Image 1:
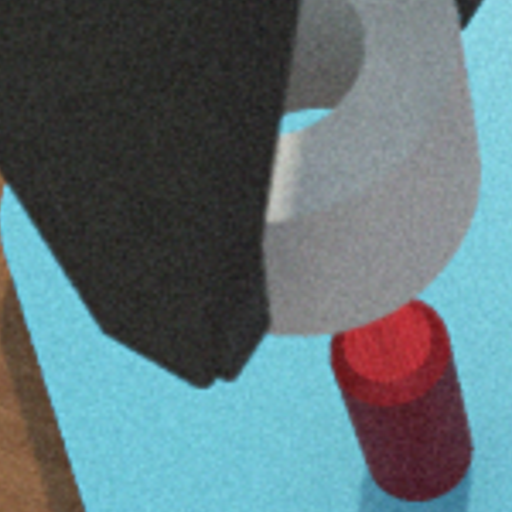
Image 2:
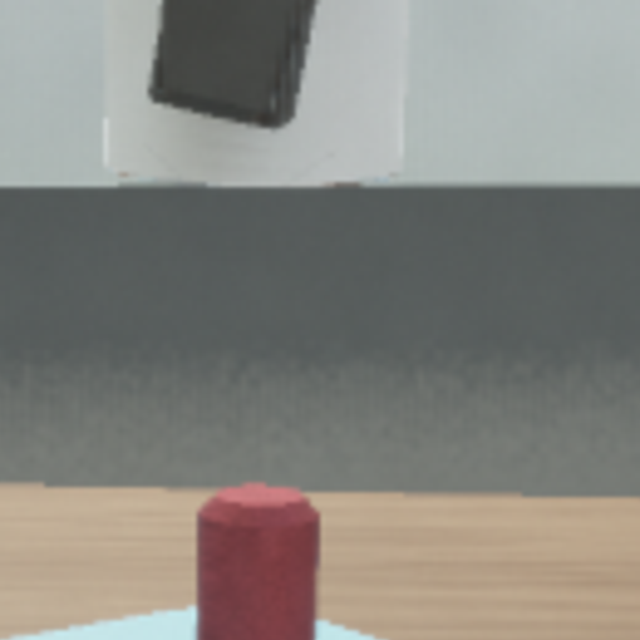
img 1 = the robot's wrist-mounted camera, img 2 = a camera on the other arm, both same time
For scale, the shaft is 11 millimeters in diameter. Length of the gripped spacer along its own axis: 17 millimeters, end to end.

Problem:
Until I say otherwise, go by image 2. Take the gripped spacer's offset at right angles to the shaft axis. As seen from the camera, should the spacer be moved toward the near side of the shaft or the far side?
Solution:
far

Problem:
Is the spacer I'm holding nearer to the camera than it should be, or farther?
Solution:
It's nearer than it should be.

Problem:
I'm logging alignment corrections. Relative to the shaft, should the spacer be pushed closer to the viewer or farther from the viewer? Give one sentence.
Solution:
It should be pushed farther from the viewer.

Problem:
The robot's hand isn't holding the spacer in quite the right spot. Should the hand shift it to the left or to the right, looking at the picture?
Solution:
It should shift it to the right.

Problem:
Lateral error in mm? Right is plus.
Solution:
-1.4 mm

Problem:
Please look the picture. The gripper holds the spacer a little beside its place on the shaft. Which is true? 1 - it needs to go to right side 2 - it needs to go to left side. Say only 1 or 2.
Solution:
1
